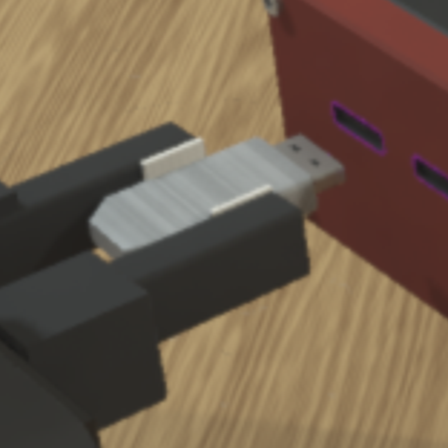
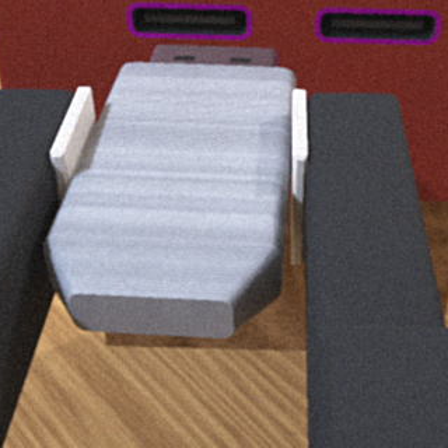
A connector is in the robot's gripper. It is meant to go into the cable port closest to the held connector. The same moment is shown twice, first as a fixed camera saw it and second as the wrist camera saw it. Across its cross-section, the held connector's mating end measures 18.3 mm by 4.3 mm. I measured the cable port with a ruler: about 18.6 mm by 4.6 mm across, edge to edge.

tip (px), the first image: (323, 157)
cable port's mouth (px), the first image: (358, 127)
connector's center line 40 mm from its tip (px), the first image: (150, 229)
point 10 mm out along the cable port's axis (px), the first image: (318, 145)
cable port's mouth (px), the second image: (189, 21)
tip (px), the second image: (216, 58)
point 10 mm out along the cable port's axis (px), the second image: (182, 51)
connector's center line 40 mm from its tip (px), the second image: (168, 248)
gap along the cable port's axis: 12.2 mm
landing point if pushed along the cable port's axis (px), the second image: (222, 21)
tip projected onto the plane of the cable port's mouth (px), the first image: (372, 136)
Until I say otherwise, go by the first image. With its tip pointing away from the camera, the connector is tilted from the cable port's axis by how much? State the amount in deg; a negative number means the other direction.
-3
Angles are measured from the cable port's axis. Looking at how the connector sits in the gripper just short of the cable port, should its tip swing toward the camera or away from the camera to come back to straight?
Its tip should swing 3° away from the camera.
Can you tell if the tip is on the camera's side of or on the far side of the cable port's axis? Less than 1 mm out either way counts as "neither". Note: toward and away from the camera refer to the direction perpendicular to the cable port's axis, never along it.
camera's side
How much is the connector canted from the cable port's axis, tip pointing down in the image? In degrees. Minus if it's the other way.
1
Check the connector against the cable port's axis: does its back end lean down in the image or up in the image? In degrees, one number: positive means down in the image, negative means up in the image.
-1
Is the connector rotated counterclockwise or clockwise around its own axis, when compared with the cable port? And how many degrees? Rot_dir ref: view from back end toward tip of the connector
counterclockwise, 1 degree
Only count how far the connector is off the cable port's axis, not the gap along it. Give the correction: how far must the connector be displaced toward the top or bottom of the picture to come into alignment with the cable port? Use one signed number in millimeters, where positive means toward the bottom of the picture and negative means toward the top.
-2.8 mm
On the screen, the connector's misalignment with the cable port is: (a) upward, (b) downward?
(b) downward
